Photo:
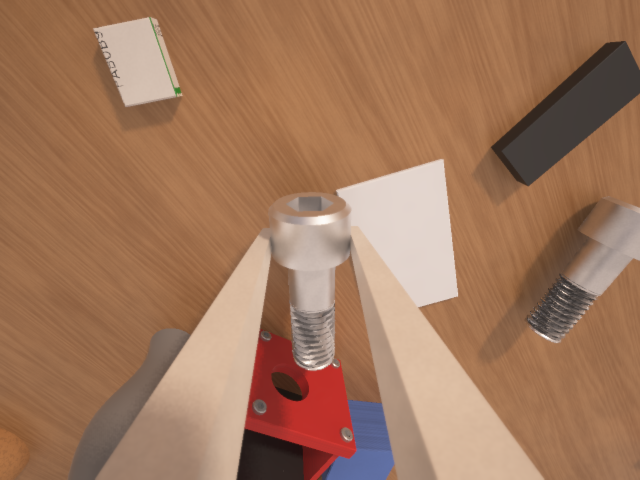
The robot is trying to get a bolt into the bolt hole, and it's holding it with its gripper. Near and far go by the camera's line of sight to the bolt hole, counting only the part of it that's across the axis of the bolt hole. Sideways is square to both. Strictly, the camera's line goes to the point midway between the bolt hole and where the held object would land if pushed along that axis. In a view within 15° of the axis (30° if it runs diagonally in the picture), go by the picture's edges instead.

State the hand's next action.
Swing the bolt's back end 28° right and 17° farther from the camera, pivoting on its leading end. Move the bolt 1.2 mm left and 0.6 mm closer to the camera. Then push it straight in.
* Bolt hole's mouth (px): (290, 381)
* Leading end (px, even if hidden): (313, 355)
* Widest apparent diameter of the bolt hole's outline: 44 px
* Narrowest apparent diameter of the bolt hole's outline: 30 px
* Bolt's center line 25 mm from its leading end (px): (312, 312)
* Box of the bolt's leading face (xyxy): [294, 341, 332, 370]
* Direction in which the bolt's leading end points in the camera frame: [0.01, 0.90, 0.44]
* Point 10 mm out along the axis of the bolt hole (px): (300, 368)
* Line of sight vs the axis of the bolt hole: 49°
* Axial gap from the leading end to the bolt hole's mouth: 20.0 mm
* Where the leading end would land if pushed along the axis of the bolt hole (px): (292, 382)
